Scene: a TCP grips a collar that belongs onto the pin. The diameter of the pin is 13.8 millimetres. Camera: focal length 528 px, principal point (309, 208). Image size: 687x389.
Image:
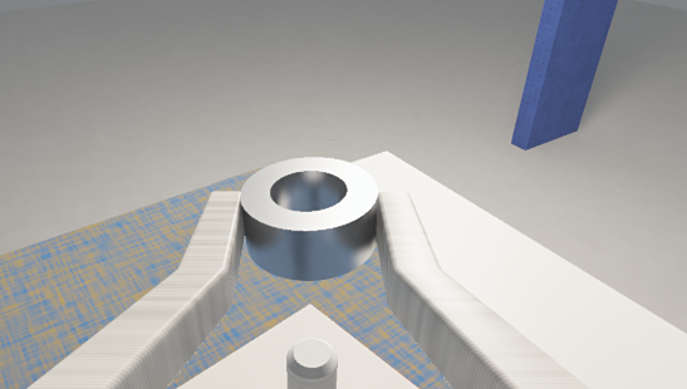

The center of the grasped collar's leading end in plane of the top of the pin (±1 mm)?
No
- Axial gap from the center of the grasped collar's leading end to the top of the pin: 36 mm
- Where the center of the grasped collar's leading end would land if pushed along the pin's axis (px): (310, 345)
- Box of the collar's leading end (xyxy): [247, 203, 375, 281]
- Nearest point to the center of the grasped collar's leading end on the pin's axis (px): (312, 245)
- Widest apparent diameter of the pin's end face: 37 px
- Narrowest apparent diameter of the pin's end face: 29 px
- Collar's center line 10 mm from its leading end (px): (309, 202)
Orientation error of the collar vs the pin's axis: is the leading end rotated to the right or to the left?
Right
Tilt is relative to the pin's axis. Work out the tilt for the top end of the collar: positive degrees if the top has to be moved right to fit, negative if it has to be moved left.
+2.6°
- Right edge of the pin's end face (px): (330, 352)
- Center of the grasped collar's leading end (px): (311, 238)
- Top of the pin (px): (312, 352)
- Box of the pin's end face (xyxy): [293, 338, 330, 367]
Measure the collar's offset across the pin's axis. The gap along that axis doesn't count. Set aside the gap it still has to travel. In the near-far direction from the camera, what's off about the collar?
It's too far from the camera.
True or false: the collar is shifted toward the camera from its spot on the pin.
False
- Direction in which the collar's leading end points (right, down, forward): [0.04, 0.83, 0.56]
